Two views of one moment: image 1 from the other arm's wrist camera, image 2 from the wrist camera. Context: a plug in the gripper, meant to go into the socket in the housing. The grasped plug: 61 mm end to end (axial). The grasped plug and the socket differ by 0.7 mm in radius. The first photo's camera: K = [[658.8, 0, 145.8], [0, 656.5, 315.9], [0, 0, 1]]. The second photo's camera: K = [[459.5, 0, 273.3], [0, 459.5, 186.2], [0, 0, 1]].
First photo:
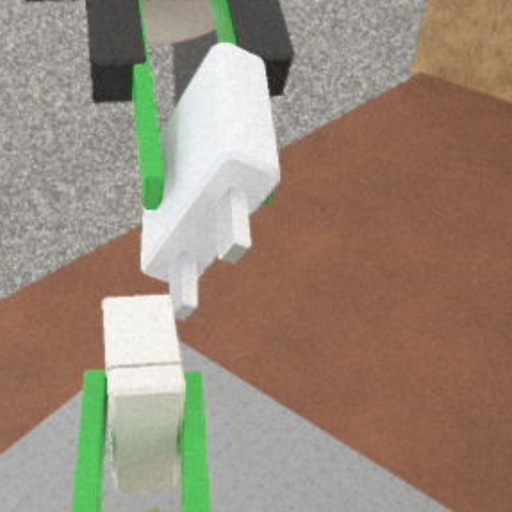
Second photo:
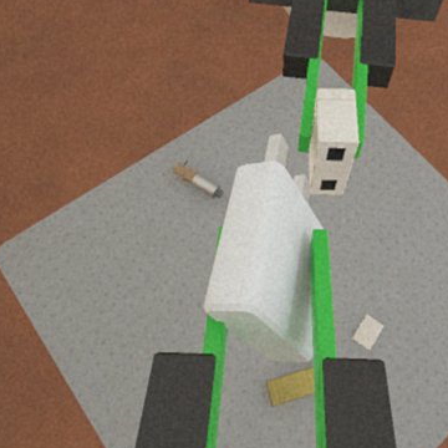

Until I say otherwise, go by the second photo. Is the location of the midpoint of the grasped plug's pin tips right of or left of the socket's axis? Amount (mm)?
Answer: left, 14 mm
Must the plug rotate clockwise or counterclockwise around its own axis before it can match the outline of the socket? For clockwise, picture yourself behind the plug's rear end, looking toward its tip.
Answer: clockwise
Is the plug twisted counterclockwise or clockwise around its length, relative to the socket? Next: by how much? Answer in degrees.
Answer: counterclockwise, 25 degrees
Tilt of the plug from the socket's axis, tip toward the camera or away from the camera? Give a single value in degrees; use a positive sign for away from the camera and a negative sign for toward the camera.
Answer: 5
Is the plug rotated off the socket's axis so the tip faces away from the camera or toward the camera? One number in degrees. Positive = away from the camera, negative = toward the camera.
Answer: 5
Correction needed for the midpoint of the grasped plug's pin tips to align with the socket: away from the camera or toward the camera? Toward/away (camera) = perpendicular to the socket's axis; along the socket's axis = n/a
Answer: away
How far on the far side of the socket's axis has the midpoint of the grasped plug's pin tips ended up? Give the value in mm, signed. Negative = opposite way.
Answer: -16
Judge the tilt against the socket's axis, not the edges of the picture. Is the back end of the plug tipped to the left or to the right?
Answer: left
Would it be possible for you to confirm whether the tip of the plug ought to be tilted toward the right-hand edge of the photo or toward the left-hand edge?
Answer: It ought to be tilted toward the left-hand edge.
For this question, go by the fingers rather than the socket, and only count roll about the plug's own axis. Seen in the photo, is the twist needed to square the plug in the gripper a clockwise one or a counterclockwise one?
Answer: It's a clockwise twist.
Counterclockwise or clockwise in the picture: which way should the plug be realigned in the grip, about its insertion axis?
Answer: clockwise
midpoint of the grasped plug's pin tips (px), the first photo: (207, 284)
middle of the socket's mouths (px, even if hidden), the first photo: (136, 354)
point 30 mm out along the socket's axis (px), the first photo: (126, 263)
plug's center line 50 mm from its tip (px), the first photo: (202, 139)
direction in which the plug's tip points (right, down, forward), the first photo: [-0.03, 0.79, -0.61]
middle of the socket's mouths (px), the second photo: (331, 170)
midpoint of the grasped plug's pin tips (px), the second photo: (291, 160)
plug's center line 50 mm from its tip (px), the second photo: (268, 300)
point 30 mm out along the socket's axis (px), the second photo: (334, 245)
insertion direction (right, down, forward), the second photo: [0.03, -0.87, 0.49]
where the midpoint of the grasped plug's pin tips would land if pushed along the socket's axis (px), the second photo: (291, 146)
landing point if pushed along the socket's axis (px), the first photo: (211, 303)
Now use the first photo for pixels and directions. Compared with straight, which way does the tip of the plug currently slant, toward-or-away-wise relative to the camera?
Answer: Away from the camera
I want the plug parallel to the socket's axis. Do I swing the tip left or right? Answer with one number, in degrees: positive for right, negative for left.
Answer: 8
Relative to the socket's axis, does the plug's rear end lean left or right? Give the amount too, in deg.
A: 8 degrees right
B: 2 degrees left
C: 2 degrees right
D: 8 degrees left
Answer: A
